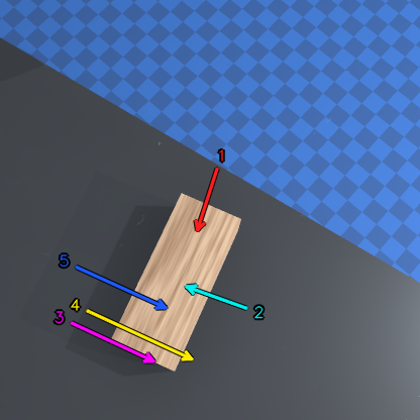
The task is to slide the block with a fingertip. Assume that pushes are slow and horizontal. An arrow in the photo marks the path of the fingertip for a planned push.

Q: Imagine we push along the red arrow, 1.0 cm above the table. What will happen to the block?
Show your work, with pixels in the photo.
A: The push goes from [217, 169] to [197, 229].
In the photo, it goes mostly down.
The center of mass is at [178, 282].
The push's line passes through the center of mass.
Pushing down, through the center of mass, slides it with almost no turn.
Answer: It slides along with almost no turn.
